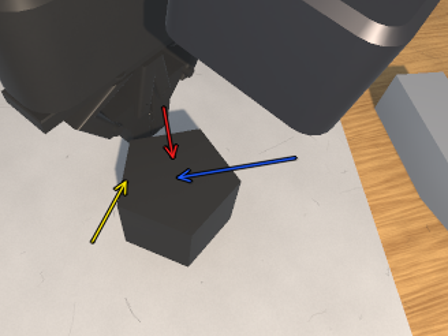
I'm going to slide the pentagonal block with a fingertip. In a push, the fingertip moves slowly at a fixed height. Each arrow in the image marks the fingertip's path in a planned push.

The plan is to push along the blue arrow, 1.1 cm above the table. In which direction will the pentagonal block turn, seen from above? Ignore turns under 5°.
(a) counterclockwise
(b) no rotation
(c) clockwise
a
